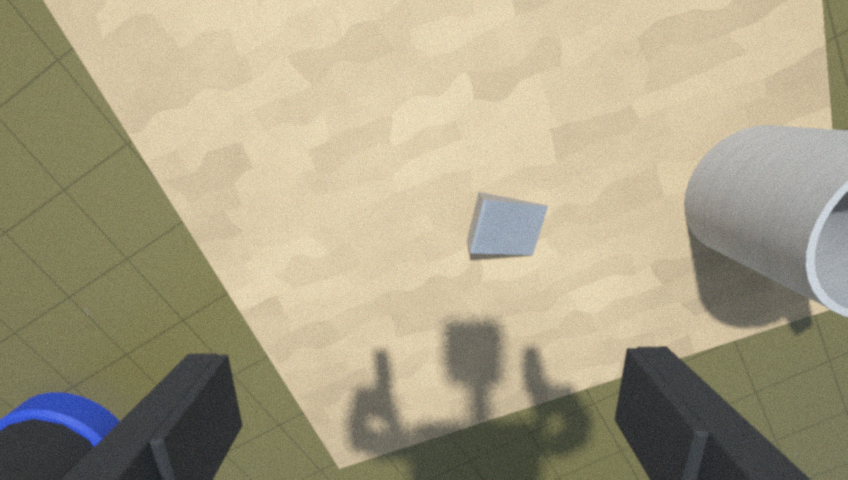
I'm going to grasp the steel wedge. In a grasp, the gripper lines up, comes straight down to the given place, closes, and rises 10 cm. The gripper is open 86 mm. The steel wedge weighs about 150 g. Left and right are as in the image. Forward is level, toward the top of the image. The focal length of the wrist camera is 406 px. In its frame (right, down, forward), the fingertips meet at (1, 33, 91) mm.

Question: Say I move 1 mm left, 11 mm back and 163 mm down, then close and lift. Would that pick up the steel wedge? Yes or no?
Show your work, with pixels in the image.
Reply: Open fingertips: (353, 224) and (493, 222)
Their height above the table: 12 mm
Way in: a finger hits the steel wedge at (496, 210).
Answer: No

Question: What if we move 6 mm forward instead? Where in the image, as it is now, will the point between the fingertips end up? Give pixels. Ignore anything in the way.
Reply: (427, 364)

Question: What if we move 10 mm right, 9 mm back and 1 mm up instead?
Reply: (469, 422)

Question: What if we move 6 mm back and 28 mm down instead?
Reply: (424, 339)

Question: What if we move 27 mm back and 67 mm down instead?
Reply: (424, 330)
